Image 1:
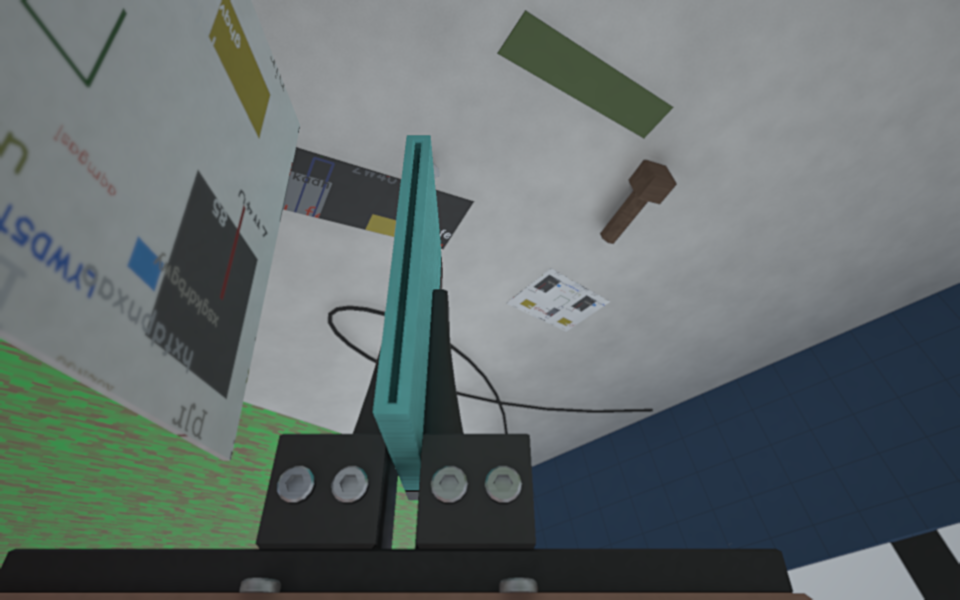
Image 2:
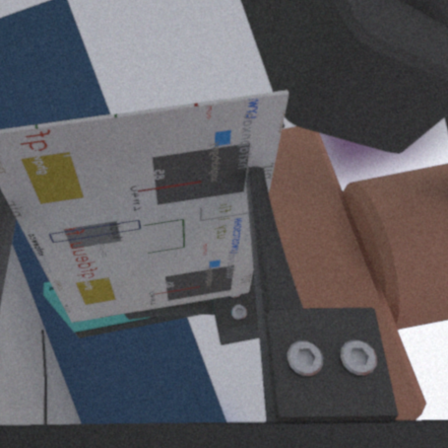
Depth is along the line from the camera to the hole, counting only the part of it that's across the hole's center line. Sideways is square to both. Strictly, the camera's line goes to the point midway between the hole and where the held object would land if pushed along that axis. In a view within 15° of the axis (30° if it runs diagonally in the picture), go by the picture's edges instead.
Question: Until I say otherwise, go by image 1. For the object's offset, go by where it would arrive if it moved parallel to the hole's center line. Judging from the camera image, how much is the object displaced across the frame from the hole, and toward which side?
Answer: 20.1 mm toward the left

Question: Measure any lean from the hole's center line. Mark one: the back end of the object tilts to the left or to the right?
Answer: left

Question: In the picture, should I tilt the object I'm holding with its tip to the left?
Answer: Yes

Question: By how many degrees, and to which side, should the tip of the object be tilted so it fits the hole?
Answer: 3° to the left

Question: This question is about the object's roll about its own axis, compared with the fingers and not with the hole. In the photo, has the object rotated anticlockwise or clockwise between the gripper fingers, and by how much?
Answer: It has rotated 9° anticlockwise between the fingers.

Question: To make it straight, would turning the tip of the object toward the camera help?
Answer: Yes

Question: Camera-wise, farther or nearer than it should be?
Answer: Nearer

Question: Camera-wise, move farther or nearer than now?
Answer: Farther
